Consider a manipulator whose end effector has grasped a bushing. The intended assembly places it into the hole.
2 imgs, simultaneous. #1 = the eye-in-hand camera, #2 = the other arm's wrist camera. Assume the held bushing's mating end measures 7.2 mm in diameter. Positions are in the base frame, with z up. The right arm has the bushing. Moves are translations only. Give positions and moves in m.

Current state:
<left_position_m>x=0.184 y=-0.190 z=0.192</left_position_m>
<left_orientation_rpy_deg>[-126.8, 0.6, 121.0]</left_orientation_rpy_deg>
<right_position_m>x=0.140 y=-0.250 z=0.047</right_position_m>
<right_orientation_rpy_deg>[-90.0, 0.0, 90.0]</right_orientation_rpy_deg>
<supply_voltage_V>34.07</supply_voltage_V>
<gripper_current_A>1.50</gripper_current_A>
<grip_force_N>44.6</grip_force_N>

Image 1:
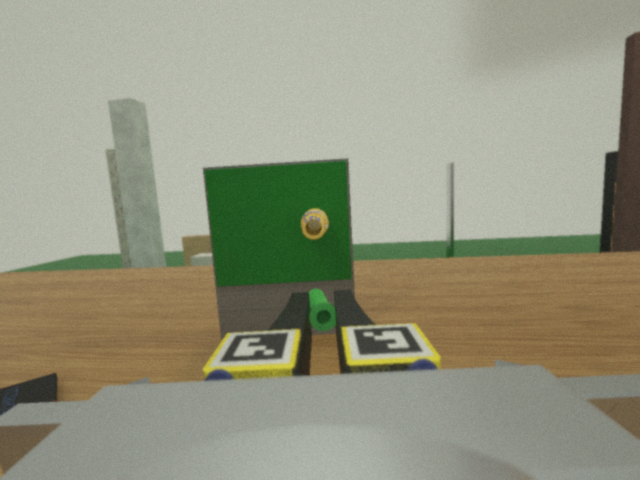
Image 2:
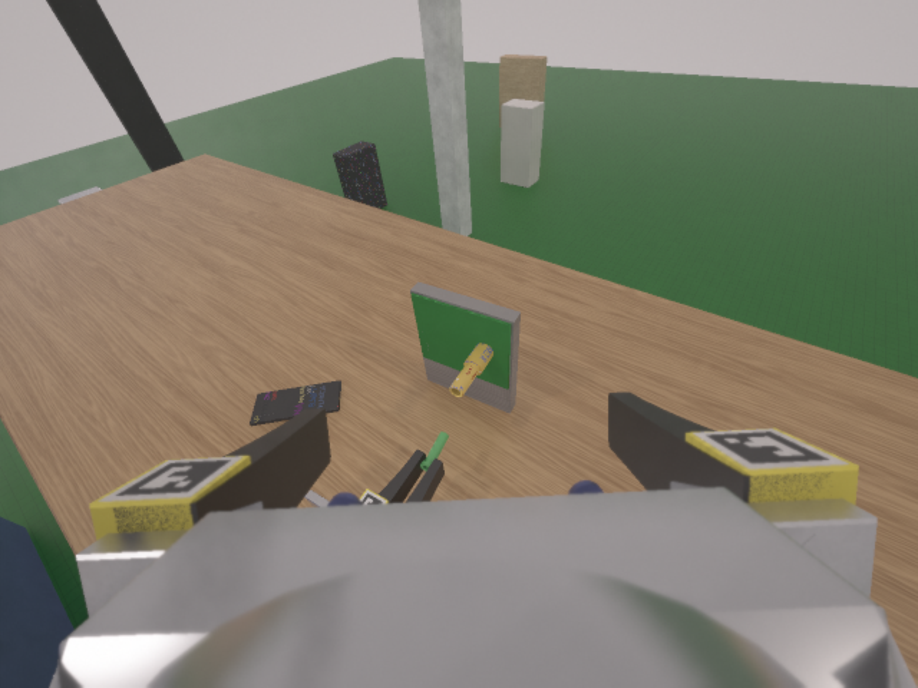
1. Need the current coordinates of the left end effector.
x=0.184 y=-0.190 z=0.192

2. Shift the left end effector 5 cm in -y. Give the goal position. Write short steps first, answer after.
Now at x=0.184 y=-0.190 z=0.192
Move by x=0.000 y=-0.050 z=0.000
x: 0.184 + 0.000 = 0.184
y: -0.190 - 0.050 = -0.240
z: 0.192 + 0.000 = 0.192
Final answer: x=0.184 y=-0.240 z=0.192
